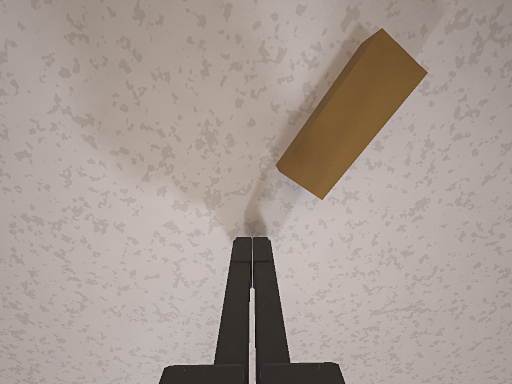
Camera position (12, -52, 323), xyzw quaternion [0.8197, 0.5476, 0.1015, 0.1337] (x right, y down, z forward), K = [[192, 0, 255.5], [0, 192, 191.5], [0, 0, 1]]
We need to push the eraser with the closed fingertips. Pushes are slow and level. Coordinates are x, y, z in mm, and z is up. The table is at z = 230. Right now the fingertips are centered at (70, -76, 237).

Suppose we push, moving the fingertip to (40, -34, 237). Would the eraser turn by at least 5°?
No.

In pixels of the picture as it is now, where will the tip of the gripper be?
(311, 167)

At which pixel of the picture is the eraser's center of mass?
(340, 125)

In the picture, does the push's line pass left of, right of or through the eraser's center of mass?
Through it

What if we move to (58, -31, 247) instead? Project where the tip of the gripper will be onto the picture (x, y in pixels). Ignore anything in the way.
(335, 208)
